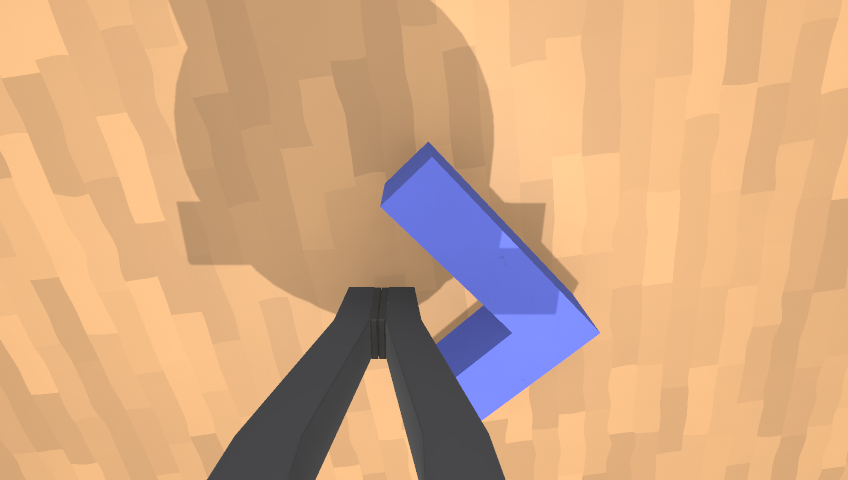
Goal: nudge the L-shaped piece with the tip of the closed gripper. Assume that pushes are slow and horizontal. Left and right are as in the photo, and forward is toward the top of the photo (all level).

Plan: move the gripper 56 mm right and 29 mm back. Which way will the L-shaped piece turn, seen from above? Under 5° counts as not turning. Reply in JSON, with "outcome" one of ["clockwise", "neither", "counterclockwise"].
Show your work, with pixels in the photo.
The push goes from (382, 305) to (525, 366).
In the photo, it goes mostly right.
The center of mass is at (483, 301). Projected to the push's height, it's at (481, 295).
The push's line passes below the center of mass.
Pushing right, below the center of mass, turns it counterclockwise.
Answer: {"outcome": "counterclockwise"}
